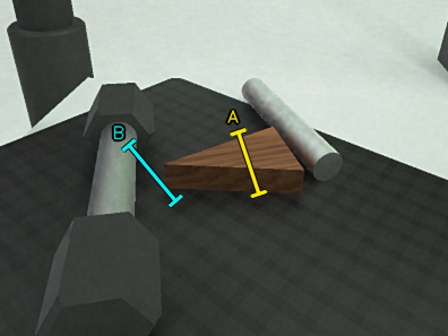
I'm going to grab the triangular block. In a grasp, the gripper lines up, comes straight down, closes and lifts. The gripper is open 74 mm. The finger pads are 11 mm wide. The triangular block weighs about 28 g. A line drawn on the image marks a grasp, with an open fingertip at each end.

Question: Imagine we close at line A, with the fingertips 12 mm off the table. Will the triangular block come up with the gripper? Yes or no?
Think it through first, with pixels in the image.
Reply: Open fingertips: (238, 132) and (258, 193)
Way in: clear.
The fingers overlap it by 7 mm from their tips.
Width at the pads: 41 mm
Once gripped, the pads press on it about 20° from head-on.
Weight: about 28 g
Center of mass: (247, 163), 0 mm horizontally from the middle of where it's gripped
The pads can hold that.
Answer: Yes
